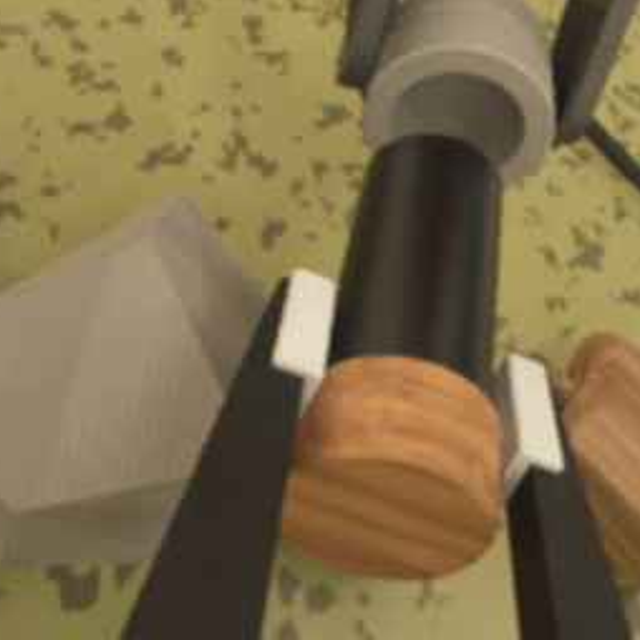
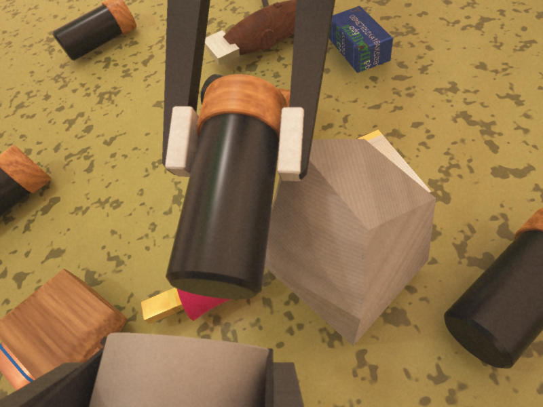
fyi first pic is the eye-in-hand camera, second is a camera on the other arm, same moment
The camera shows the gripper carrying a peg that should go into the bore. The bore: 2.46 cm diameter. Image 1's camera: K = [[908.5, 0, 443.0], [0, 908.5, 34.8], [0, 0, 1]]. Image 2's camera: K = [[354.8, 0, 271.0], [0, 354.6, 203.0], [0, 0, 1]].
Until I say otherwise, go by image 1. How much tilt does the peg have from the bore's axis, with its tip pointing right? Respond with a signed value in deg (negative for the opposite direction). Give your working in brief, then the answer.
Tip at (433, 182)
50 mm back along its center line: (393, 453)
If it were straight, that would be at (405, 454)
The difference has a component of 12.2 px left
At about 8.04 px/mm, that's 12.2 / 8.04 = 1.5 mm
Its back end leans asin(1.5 / 50) = 2° that way, so its tip points right
Answer: +2

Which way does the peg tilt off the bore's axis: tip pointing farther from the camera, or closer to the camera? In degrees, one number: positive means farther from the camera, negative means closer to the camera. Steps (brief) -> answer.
If it were straight, the peg would be seen about 42° from end-on
It's seen about 42° from end-on
Its back end leans 42 - 42 = 0°
Answer: 0
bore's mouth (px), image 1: (457, 127)
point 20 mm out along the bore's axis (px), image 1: (451, 204)
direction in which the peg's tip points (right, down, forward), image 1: [0.09, -0.54, 0.84]
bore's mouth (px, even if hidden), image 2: (191, 342)
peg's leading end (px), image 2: (213, 289)
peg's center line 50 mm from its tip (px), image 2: (242, 127)
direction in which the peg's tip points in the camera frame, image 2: [-0.11, 0.90, -0.43]
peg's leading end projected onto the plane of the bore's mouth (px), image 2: (205, 344)
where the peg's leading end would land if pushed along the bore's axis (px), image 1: (438, 136)

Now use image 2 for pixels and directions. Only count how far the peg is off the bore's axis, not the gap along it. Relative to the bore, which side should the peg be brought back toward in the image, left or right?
Left
